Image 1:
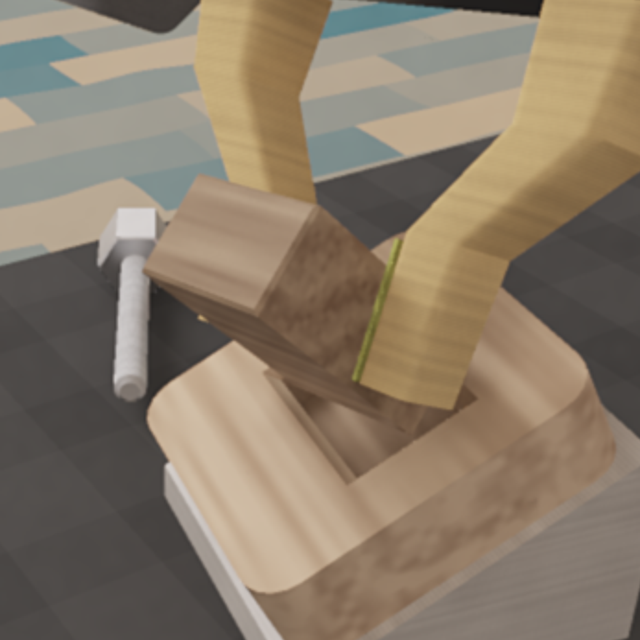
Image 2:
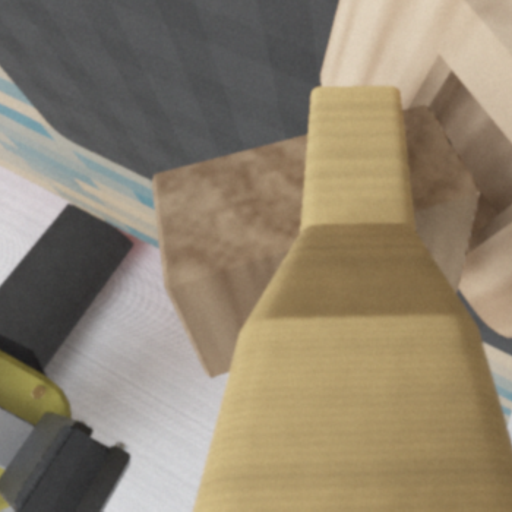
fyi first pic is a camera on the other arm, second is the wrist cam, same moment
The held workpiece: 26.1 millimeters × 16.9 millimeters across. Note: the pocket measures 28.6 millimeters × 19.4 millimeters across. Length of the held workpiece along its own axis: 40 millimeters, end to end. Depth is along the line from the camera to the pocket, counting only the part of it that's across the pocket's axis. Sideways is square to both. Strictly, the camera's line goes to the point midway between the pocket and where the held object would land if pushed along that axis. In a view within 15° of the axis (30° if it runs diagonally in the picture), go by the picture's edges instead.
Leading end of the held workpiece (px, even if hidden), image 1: (378, 363)
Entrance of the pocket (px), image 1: (363, 385)
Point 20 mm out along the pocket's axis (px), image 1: (315, 297)
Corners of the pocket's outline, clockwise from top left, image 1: (276, 372), (373, 308), (460, 399), (352, 470)
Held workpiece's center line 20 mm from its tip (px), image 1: (305, 304)
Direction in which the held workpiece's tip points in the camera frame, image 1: [0.64, 0.46, 0.62]
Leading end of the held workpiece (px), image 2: (445, 200)
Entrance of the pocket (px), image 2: (453, 166)
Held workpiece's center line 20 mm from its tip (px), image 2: (319, 239)
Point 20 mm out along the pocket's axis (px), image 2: (348, 235)
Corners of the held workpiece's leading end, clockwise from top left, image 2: (430, 109), (480, 190), (459, 285), (419, 208)
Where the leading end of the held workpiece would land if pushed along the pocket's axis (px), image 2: (462, 188)
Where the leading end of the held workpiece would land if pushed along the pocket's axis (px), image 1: (386, 379)
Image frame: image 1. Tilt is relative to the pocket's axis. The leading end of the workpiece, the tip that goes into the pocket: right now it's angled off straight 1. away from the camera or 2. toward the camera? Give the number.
1
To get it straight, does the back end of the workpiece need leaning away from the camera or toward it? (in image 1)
Away from the camera
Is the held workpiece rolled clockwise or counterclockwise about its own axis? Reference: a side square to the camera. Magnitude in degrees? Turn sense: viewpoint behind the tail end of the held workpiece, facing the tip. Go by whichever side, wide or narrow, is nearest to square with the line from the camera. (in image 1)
Counterclockwise, 14°
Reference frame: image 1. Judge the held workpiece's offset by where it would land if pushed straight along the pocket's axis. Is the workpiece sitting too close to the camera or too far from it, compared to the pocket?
Too close
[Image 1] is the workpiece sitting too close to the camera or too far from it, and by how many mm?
too close to the camera, 1.3 mm
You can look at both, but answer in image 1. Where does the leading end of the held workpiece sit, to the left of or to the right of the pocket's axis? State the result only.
Right
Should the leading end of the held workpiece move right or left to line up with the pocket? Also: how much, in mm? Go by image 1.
Left, 3.6 mm
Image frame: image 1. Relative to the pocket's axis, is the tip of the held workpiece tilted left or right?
Right
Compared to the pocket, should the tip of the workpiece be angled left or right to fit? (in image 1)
Left.
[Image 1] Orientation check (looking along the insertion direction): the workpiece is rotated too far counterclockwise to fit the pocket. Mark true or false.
True
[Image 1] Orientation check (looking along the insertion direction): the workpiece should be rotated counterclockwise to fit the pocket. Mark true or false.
False
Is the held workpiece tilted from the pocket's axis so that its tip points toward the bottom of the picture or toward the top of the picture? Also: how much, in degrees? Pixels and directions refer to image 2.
Down, 16°
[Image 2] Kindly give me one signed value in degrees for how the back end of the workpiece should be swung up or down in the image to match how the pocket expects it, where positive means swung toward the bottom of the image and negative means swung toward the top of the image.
+16°
